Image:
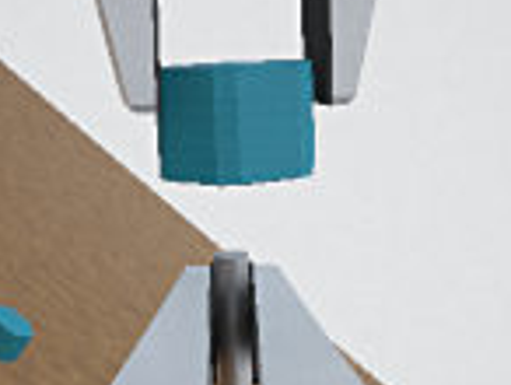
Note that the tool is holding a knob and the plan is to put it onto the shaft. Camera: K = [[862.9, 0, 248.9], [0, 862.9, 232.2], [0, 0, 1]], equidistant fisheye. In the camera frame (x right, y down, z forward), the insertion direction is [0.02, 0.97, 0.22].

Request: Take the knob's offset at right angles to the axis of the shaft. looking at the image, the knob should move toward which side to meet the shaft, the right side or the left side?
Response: the left side
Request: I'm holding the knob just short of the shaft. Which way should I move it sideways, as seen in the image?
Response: Left.
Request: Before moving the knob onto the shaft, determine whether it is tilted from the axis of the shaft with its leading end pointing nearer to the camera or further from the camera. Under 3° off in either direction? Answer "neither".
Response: neither
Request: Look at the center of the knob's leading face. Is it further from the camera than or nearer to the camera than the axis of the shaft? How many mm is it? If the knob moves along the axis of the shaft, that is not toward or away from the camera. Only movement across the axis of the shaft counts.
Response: Unclear from this view: probably between 3.0 mm nearer and 9.0 mm further. I'd look again from closer, or from another side.
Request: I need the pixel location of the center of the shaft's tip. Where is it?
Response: [231, 254]
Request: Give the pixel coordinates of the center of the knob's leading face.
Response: [239, 172]
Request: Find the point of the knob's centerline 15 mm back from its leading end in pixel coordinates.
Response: [236, 94]
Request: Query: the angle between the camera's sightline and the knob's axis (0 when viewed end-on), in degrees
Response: 81
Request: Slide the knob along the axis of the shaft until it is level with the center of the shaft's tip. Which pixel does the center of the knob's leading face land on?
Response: [241, 248]
